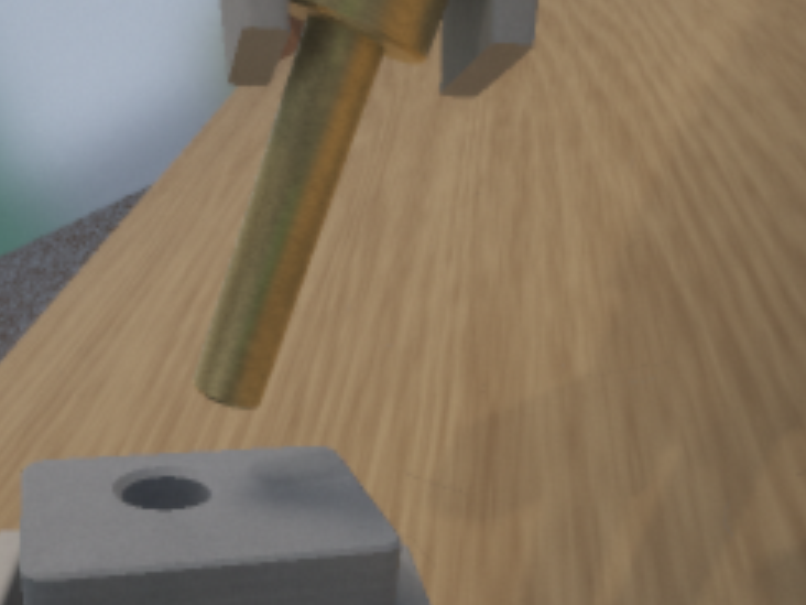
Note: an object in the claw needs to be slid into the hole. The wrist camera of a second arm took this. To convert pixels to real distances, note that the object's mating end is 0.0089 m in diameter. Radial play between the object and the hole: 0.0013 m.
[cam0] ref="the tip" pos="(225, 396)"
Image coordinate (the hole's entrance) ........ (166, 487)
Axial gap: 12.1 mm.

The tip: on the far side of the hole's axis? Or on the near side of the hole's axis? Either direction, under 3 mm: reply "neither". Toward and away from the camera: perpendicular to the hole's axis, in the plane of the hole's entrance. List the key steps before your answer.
Tip at (225, 396), hole at (166, 487)
Gap along the axis ≈ 12.1 mm
Pushed straight in, it lands at (225, 485)
Its miss has a component of 1.7 px to the far side
Scale that way ≈ 3.18 px/mm
Offset = 1.7 / 3.18 = 0.5 mm
Final answer: neither
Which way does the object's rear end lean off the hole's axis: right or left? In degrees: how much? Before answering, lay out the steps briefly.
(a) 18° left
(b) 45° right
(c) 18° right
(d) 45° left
Tip at (225, 396)
30 mm back along its center line: (308, 146)
If it were straight, that would be at (225, 128)
The difference has a component of 83.8 px right
At about 9.12 px/mm, that's 83.8 / 9.12 = 9.2 mm
Its rear end leans asin(9.2 / 30) = 18° that way, so its tip points left
Final answer: c
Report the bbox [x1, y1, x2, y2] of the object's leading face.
[195, 383, 255, 409]
